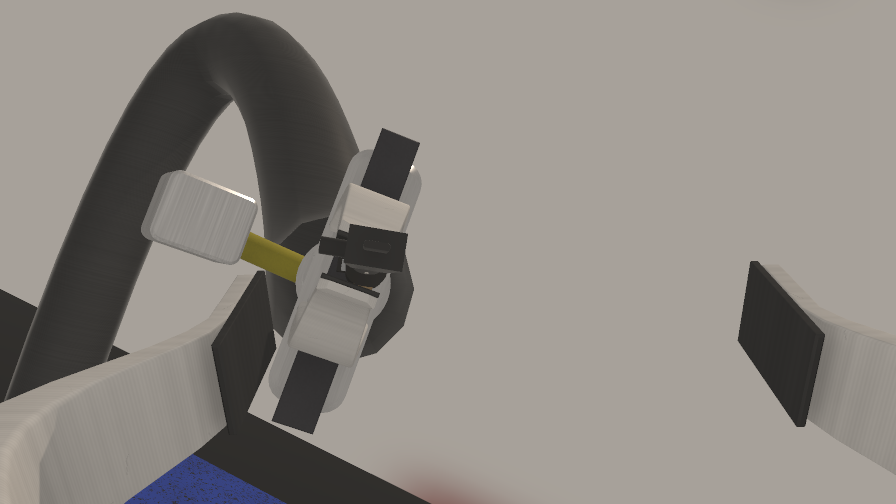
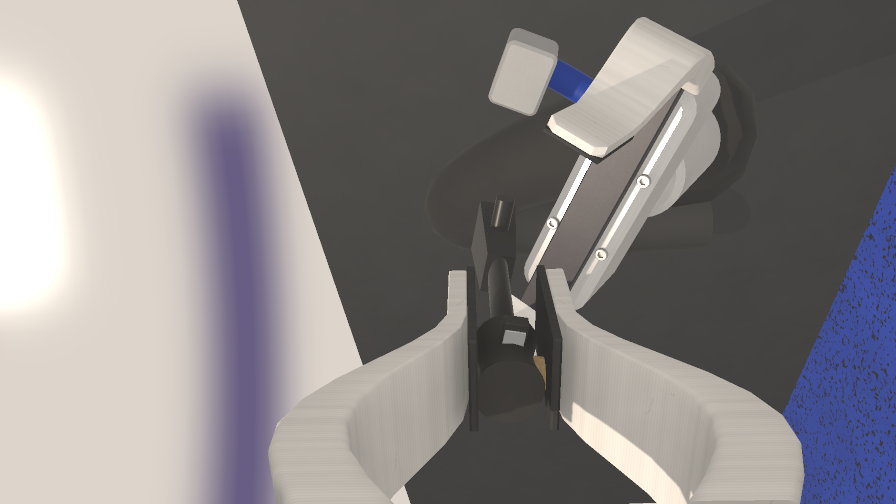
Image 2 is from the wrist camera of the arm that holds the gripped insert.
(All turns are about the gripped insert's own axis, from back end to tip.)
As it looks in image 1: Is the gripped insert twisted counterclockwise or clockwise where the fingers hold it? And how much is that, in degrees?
counterclockwise, 11°
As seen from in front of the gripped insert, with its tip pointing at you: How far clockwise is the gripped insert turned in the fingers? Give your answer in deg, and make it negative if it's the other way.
-11
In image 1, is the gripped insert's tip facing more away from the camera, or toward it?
toward
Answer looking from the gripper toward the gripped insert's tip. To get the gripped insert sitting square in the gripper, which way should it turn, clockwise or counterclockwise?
counterclockwise
